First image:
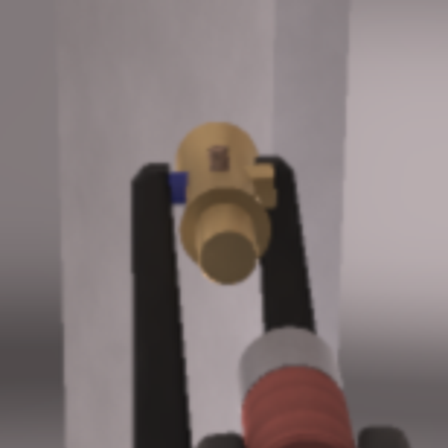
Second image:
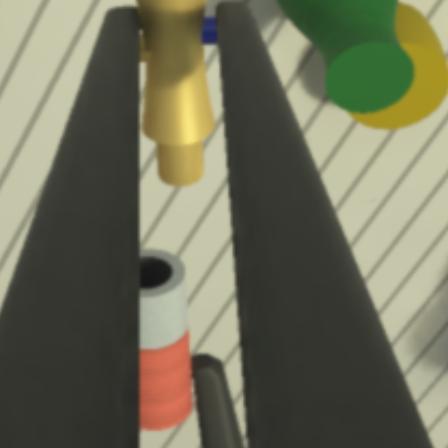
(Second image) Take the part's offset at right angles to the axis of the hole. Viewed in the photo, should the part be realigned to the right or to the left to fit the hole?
Left

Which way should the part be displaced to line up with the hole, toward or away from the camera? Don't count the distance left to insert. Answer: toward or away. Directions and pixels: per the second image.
toward

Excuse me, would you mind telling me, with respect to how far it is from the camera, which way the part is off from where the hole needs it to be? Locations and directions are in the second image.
Too far from the camera
